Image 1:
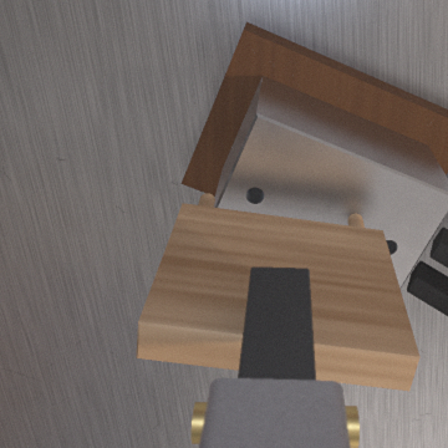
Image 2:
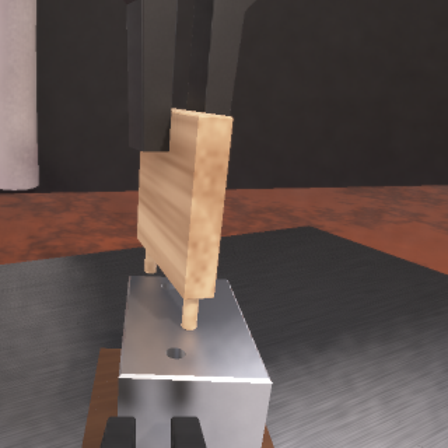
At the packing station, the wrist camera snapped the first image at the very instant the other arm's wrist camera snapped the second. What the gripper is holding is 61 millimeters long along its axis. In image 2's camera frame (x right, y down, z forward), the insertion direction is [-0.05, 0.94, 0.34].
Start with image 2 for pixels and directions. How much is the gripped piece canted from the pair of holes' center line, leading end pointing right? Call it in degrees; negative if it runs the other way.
0.0

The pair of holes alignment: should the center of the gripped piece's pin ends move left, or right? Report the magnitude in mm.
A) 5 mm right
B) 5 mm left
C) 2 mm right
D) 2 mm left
C

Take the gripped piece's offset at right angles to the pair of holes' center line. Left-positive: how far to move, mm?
-2 mm

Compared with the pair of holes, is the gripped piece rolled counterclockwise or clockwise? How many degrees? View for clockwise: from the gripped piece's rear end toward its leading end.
counterclockwise, 14.9°

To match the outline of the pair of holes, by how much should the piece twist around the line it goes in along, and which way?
Clockwise, 14.9°.

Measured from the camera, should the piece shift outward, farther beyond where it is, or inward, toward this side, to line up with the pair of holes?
Inward

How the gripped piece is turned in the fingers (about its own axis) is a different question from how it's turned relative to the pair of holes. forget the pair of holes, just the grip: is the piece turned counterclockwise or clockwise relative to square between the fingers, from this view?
clockwise

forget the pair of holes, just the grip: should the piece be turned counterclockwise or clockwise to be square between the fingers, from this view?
counterclockwise
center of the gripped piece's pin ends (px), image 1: x=281, y=209
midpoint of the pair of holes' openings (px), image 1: x=323, y=222
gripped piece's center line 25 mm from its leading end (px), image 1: x=280, y=256
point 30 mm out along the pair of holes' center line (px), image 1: x=329, y=282
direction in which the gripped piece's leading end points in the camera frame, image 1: [0.01, -0.38, 0.92]
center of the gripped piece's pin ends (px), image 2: x=167, y=296
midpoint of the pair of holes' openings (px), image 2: x=171, y=314
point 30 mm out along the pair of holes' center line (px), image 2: x=177, y=223
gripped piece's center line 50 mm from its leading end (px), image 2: x=176, y=148
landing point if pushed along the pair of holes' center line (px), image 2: x=167, y=296
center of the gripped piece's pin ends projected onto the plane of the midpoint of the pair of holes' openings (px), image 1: x=281, y=208
